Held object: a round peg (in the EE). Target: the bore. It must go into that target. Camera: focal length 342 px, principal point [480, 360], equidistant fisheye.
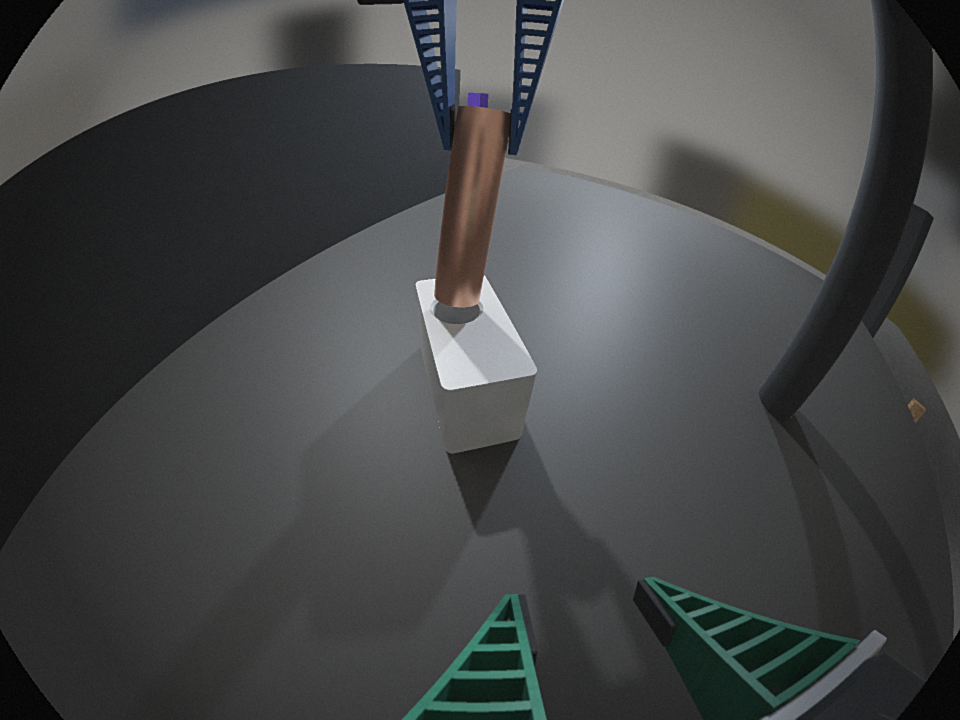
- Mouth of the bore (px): [456, 307]
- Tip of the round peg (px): [456, 296]
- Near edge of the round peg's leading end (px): [457, 307]
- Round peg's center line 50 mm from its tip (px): [467, 222]
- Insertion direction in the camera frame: [-0.05, 0.72, 0.69]
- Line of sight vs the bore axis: 54.8 degrees
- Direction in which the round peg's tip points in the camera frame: [-0.15, 0.80, 0.58]
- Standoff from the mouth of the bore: 8.9 mm
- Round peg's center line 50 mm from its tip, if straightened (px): [457, 225]
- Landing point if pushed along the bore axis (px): [456, 307]
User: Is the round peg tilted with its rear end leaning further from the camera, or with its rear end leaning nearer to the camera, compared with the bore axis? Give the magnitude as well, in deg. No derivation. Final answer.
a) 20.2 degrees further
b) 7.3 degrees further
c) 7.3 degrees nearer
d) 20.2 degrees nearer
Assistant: b
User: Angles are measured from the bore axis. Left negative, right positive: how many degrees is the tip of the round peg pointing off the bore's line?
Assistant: -6.5°
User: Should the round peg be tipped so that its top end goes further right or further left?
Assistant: left
